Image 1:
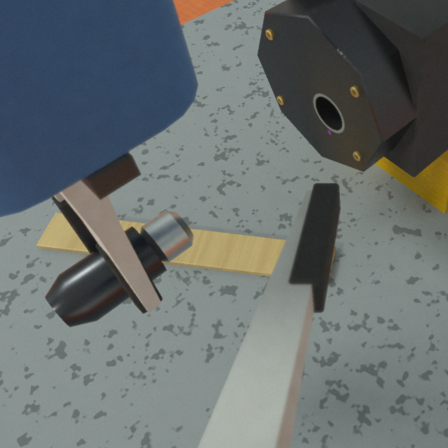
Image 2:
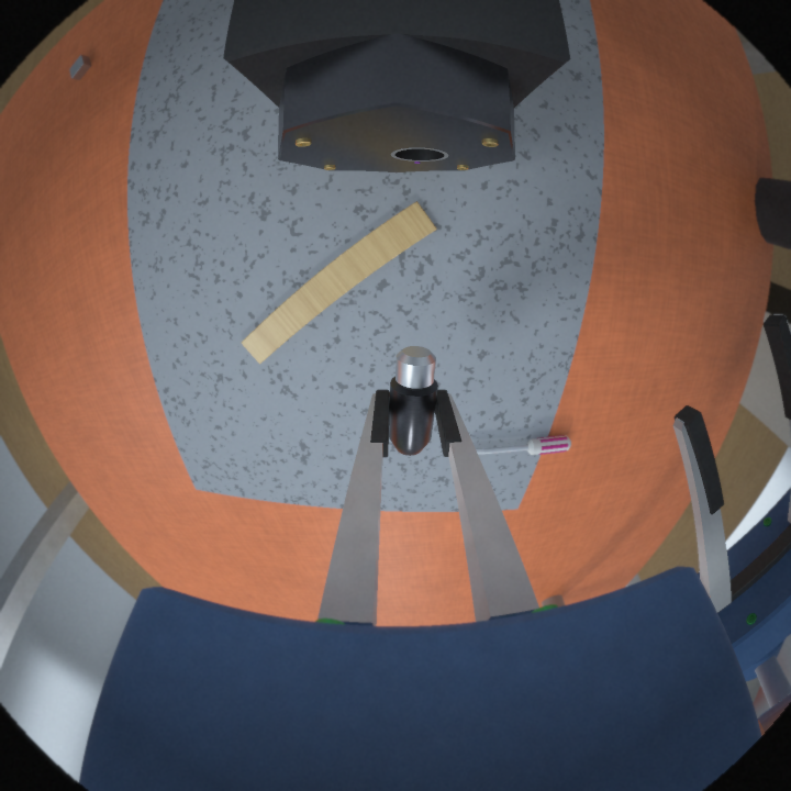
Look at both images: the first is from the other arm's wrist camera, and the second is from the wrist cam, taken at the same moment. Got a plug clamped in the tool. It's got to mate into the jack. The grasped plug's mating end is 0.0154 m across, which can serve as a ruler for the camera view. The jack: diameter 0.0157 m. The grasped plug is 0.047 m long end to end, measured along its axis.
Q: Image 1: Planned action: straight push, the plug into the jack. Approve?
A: Not yet. Tilt the plug's back end 3° to the near side, pivoting on its leading end. Shift the plug 3.4 mm toward the top of the picture and 3.7 mm to the near side. Then push it straight in.
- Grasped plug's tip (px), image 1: (184, 224)
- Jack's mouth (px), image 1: (328, 113)
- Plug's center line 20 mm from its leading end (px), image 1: (133, 259)
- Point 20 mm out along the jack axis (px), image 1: (291, 139)
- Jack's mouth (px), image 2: (419, 154)
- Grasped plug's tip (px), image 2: (416, 351)
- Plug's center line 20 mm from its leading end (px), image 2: (413, 396)
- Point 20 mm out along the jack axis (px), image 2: (419, 212)
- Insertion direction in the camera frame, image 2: [0.00, -0.87, -0.49]
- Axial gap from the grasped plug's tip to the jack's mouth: 70.8 mm
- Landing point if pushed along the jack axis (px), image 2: (419, 158)
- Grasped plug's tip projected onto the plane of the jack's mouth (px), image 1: (330, 122)
